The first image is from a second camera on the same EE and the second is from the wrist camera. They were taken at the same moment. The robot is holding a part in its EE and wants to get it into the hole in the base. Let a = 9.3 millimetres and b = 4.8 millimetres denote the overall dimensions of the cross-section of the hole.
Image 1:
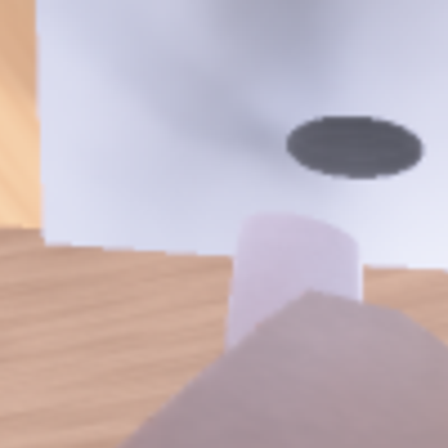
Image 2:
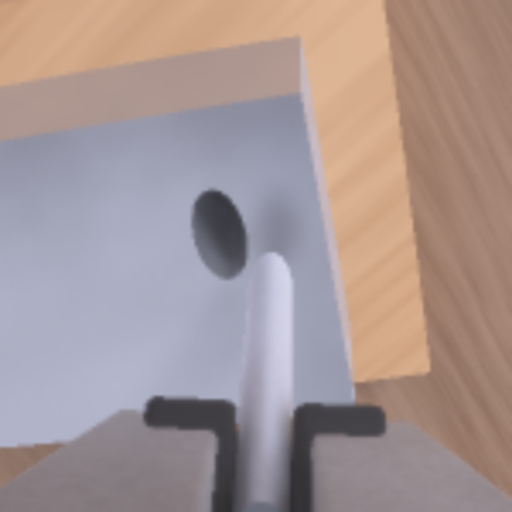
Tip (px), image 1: (300, 240)
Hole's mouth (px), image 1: (354, 147)
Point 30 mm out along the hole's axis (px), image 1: (358, 439)
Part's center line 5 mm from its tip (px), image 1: (297, 283)
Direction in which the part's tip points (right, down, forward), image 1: [-0.01, -0.48, 0.88]
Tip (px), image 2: (270, 294)
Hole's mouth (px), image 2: (219, 235)
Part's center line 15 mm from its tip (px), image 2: (265, 403)
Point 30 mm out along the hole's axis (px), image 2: (191, 460)
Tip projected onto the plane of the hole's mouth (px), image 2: (271, 260)
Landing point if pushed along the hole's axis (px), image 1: (302, 196)

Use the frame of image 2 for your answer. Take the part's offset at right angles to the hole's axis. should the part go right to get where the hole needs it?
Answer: no

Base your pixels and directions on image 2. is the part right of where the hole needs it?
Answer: yes

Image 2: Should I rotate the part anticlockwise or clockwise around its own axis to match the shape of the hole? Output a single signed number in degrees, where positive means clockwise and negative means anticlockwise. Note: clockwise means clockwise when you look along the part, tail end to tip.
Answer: -12

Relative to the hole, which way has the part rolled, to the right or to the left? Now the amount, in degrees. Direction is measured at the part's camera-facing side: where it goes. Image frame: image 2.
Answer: Right, 12°

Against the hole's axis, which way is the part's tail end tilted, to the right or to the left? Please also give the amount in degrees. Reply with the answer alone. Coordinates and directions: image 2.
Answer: 0°

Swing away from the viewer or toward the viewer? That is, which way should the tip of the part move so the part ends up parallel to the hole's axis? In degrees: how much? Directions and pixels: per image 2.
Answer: 0°

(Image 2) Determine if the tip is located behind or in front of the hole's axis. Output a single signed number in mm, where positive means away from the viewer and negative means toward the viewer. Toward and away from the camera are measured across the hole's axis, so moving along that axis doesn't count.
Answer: 2

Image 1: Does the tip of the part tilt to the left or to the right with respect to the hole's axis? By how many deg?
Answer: 0°
